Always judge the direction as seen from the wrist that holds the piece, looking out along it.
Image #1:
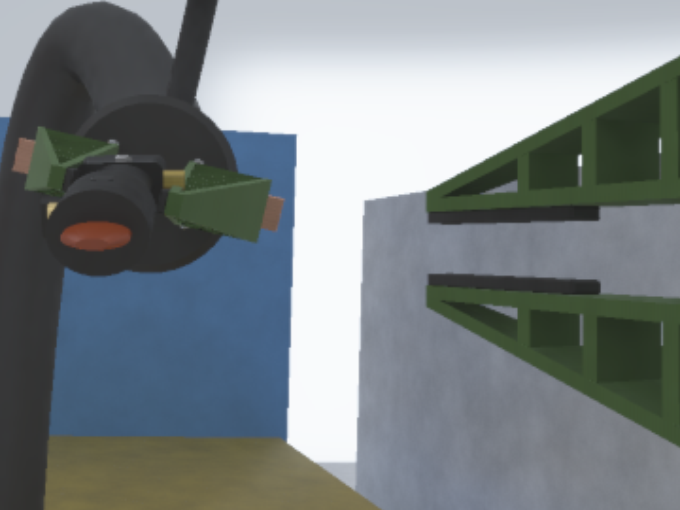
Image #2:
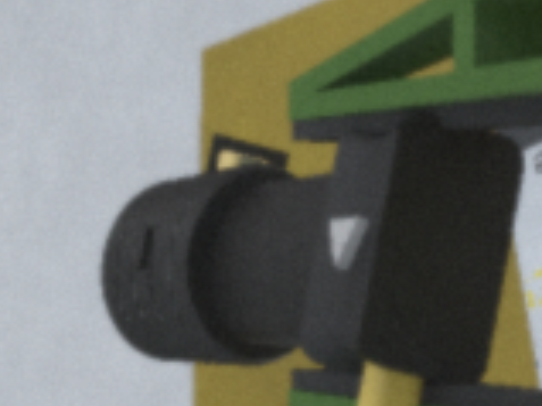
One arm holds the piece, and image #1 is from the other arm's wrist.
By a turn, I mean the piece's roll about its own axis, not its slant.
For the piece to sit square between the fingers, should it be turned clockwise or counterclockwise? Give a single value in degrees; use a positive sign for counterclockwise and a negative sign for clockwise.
13
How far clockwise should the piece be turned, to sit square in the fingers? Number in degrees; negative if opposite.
-13
